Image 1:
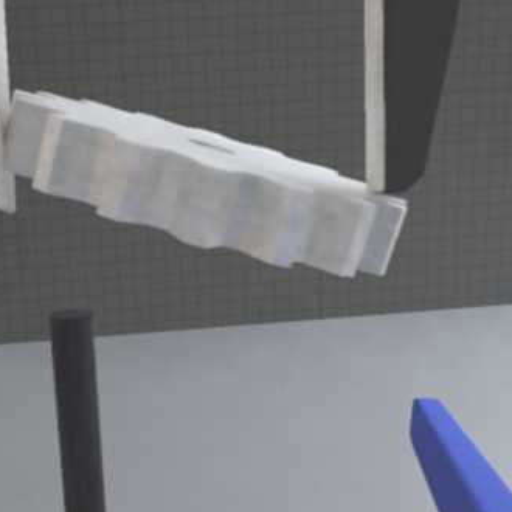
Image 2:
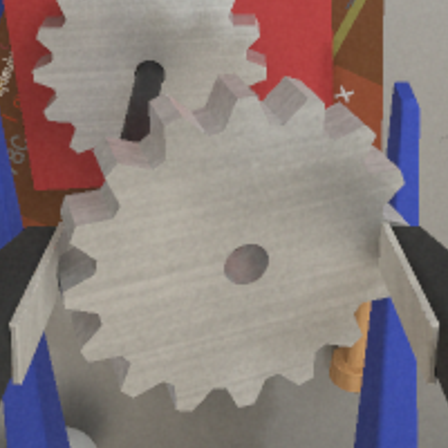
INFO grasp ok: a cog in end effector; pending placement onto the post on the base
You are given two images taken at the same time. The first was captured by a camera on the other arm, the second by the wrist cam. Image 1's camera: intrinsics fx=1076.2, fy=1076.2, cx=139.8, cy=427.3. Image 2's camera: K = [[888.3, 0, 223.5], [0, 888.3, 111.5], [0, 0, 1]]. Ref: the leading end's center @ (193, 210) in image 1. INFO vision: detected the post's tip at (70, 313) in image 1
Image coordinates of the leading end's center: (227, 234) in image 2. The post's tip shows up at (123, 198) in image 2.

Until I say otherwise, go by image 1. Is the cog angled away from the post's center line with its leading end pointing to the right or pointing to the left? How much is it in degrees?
18 degrees left
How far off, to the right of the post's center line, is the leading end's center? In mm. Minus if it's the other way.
16.4
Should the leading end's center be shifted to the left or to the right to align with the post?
left
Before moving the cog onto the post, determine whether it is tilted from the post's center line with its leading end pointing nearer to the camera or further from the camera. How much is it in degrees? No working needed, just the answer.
2 degrees further
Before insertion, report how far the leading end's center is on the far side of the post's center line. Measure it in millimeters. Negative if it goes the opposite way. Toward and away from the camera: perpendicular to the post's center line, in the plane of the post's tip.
-0.3
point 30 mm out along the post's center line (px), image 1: (52, 70)
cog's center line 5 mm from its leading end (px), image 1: (205, 171)
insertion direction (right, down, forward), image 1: [0.05, 0.95, 0.31]
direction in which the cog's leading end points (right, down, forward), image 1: [-0.26, 0.91, 0.33]
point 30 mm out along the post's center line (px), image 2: (99, 312)
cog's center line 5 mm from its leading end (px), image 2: (239, 252)
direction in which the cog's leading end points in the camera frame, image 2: [-0.31, -0.39, 0.87]
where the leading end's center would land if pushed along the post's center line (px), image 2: (227, 193)
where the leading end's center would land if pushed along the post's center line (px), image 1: (197, 307)
